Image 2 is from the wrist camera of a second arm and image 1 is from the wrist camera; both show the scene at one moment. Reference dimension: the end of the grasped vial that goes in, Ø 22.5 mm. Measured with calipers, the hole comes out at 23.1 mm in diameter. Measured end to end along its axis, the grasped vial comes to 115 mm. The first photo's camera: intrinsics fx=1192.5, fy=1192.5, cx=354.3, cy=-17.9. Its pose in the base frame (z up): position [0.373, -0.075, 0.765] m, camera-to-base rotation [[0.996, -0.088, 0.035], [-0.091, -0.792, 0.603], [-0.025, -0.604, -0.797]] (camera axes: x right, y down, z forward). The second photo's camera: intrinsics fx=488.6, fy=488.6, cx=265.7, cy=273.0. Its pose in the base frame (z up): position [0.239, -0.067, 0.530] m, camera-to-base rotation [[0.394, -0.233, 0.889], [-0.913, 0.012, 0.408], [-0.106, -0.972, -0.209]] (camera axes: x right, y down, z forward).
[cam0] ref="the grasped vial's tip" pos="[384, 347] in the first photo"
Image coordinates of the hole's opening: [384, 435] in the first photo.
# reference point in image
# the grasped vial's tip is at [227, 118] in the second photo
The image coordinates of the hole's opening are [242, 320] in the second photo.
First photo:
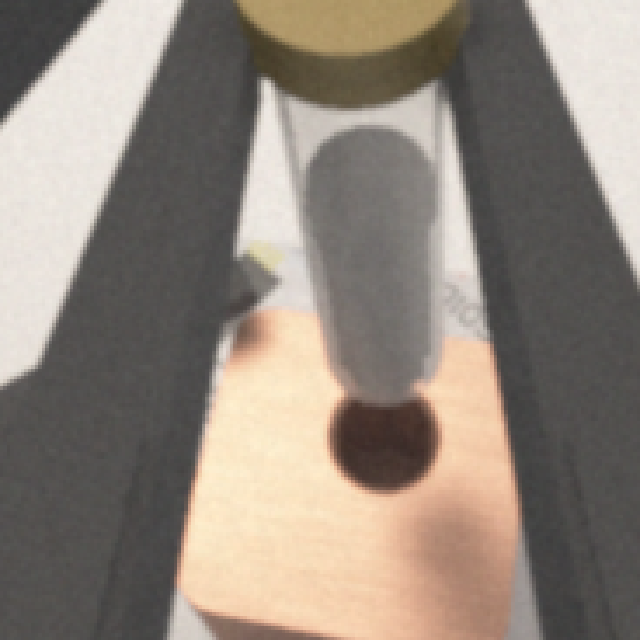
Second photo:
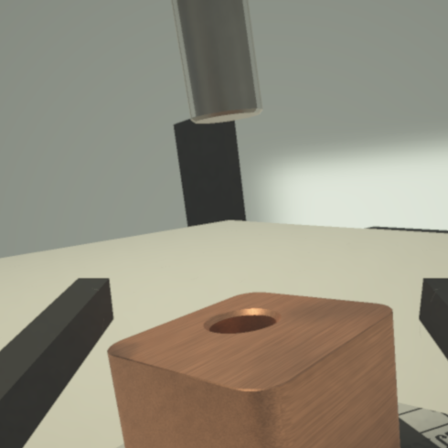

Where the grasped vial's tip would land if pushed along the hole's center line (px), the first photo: [385, 449]
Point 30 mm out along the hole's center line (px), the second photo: [231, 232]
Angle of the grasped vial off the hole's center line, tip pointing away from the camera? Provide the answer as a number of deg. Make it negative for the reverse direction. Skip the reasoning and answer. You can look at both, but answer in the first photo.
-1
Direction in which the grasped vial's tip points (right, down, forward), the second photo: [0.14, 0.97, 0.22]
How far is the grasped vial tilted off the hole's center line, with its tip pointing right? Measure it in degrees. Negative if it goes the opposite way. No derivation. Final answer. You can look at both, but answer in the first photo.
2
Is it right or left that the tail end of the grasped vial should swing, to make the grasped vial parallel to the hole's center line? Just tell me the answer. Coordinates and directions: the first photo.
Right
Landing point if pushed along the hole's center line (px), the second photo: [251, 320]
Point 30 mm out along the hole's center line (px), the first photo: [383, 392]
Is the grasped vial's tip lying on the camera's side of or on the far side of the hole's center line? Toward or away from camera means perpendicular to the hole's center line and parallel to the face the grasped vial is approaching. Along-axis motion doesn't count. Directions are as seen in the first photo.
Camera's side
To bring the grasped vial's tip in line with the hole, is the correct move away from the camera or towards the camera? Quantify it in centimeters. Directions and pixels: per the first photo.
Away, 0.33 cm
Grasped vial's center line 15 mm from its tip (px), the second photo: [219, 66]
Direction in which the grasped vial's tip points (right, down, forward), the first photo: [0.05, 0.62, 0.78]
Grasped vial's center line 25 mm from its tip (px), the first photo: [379, 291]
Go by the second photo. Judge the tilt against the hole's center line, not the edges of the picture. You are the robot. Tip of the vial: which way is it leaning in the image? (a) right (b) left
a
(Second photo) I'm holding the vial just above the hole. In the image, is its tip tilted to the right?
Yes
